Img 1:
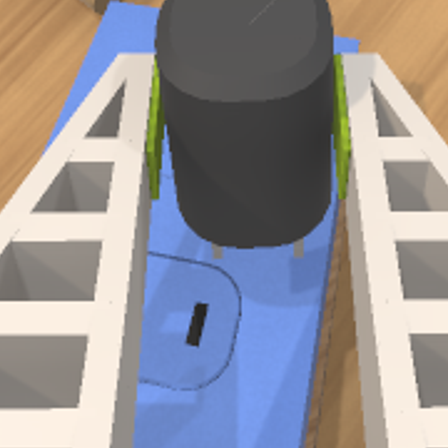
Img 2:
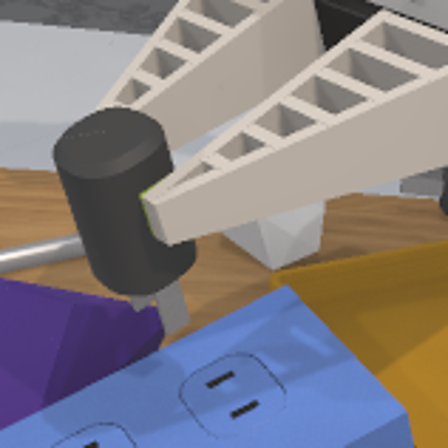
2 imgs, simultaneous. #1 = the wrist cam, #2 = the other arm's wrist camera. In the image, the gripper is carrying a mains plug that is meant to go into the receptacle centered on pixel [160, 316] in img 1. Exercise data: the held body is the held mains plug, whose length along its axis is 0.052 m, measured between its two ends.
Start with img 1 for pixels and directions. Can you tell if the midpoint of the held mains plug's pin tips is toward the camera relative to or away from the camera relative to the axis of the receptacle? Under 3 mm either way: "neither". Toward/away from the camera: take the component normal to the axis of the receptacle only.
neither
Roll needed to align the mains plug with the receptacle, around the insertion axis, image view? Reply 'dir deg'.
cw 11.9
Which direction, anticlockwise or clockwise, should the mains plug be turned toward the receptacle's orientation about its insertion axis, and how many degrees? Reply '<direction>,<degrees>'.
clockwise,11.9
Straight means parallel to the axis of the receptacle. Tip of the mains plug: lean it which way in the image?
Left
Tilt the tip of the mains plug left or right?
Left
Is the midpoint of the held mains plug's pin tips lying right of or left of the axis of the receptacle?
Right
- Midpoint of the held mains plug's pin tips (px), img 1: x=258, y=240
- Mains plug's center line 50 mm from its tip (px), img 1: x=244, y=29
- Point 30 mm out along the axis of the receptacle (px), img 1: x=149, y=213
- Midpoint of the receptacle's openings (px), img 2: x=232, y=394
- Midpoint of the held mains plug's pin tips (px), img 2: x=162, y=316
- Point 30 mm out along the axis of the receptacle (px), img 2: x=201, y=297
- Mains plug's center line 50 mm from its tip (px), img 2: x=107, y=142
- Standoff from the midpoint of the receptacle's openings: 17.7 mm
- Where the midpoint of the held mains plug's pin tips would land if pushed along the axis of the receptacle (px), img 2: x=181, y=371
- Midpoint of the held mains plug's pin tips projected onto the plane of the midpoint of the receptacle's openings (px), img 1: x=257, y=298
